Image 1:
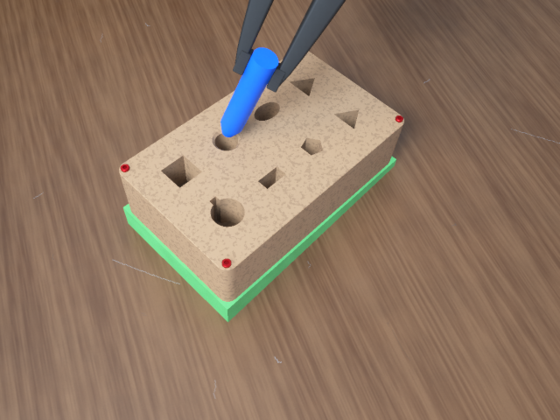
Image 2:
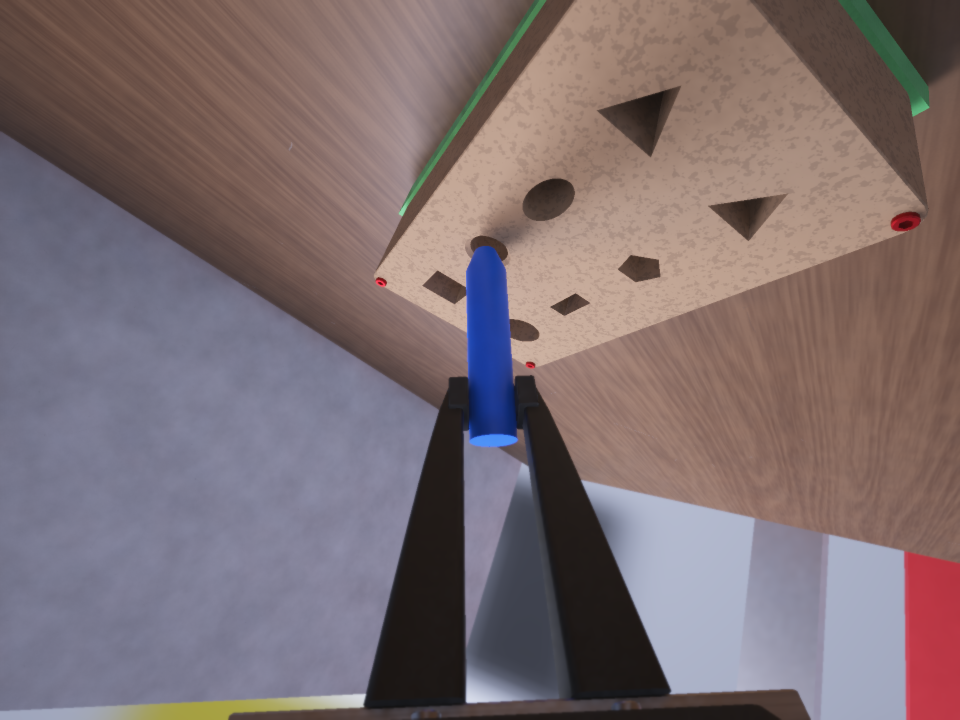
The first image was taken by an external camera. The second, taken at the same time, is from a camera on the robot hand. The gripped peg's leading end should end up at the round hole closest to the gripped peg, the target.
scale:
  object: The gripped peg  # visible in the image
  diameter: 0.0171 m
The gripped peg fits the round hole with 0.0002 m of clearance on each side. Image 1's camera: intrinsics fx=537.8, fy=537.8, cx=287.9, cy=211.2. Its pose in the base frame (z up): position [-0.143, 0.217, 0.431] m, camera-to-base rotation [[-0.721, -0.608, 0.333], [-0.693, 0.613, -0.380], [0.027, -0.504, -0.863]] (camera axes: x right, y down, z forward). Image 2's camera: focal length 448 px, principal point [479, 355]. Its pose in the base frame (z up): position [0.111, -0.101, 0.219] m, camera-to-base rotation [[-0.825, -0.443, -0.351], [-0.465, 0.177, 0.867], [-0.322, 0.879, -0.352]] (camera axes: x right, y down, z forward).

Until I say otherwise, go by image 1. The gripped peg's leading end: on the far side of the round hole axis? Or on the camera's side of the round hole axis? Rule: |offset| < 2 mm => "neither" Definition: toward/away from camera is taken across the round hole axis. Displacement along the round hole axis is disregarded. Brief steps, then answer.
Image 1: tip at [227, 132], round hole at [226, 139]
Image 2: tip at [485, 252], round hole at [487, 252]
Let g be the gap along the axis, d the offset away from image 1's camera, and s the offset to the right in image 1
s ≈ 1.3 mm
In image 1 it looks 5.7 mm out along the axis: 0.65 g + 0.76 d = 5.7
In image 2 it looks 0.5 mm out along the axis: 0.8 g - 0.52 d - 0.3 s = 0.5
Solving: g = 3.8 mm, d = 4.2 mm
=> far side
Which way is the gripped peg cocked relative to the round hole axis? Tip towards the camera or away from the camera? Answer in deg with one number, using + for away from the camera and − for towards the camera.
6
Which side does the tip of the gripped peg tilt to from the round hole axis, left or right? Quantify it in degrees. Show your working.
Tip at [227, 132]
50 mm back along its center line: [249, 90]
If it were straight, that would be at [226, 82]
The difference has a component of 22.3 px right
At about 1.49 px/mm, that's 22.3 / 1.49 = 15.0 mm
Its back end leans asin(15.0 / 50) = 17° that way, so its tip points left
=> 17° left
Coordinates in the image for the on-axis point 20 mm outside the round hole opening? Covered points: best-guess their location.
[225, 121]
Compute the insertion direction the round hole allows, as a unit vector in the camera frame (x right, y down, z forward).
[-0.08, 0.55, 0.83]
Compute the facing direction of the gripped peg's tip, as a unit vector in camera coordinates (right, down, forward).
[-0.38, 0.44, 0.81]
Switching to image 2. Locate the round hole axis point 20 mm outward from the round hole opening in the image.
[474, 288]
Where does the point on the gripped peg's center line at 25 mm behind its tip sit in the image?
[487, 302]
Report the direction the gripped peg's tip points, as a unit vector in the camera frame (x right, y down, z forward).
[-0.03, -0.90, 0.42]
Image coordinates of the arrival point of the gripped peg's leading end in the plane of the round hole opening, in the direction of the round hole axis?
[487, 246]
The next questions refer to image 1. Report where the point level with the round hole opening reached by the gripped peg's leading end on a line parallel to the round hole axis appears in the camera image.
[227, 135]
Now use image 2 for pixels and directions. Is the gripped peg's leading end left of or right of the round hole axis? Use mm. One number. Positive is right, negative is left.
-1.0
